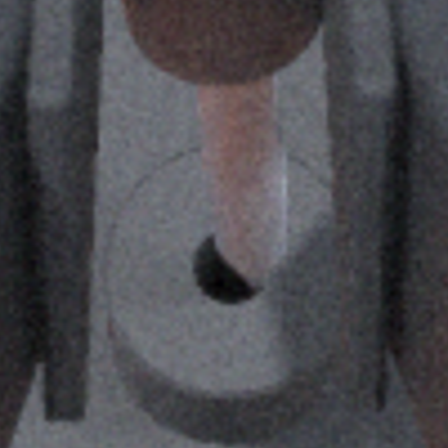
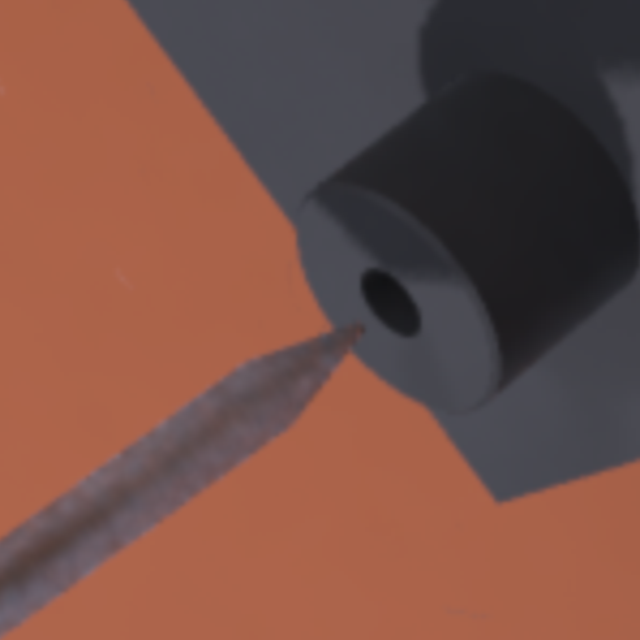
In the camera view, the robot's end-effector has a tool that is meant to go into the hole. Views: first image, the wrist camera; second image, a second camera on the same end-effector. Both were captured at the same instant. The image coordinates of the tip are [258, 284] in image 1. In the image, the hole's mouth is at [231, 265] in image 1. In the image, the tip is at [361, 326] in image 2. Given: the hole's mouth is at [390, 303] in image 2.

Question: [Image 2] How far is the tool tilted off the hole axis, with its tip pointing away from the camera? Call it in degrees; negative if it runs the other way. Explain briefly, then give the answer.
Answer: Tip at [361, 326]
20 mm back along its center line: [101, 515]
If it were straight, that would be at [122, 518]
The difference has a component of 20.3 px away from the camera
At about 5.96 px/mm, that's 20.3 / 5.96 = 3.4 mm
Its rear end leans asin(3.4 / 20) = 10° that way, so its tip points toward the camera
Answer: -10

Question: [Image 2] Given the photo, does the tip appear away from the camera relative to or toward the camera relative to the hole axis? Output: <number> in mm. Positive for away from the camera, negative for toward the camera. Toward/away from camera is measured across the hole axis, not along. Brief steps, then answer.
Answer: Image 2: tip at [361, 326], hole at [390, 303]
Image 1: tip at [258, 284], hole at [231, 265]
Let g be the gap along the axis, d the offset away from image 2's camera, and s the offset downward in image 2
s ≈ 0.0 mm
In image 2 it looks 2.3 mm out along the axis: 0.88 g + 0.48 d = 2.3
In image 1 it looks -1.2 mm out along the axis: 0.27 g + 0.78 d - 0.56 s = -1.2
Solving: g = 4.3 mm, d = -3.0 mm
Answer: -3.0

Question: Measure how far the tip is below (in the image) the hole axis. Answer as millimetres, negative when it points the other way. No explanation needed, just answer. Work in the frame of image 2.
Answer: 0.0

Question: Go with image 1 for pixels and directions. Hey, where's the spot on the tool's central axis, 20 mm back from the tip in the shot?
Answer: [241, 137]

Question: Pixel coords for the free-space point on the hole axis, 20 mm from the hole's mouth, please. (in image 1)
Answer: [232, 172]

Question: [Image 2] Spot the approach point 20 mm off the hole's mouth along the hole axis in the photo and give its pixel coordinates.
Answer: [160, 488]

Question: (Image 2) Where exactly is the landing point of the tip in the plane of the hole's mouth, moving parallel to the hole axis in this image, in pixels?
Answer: [409, 288]

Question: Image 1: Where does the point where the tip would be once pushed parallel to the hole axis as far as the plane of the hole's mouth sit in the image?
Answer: [257, 301]

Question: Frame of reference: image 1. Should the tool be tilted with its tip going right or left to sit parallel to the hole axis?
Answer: Left

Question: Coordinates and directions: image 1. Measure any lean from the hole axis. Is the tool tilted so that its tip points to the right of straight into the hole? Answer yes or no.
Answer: yes
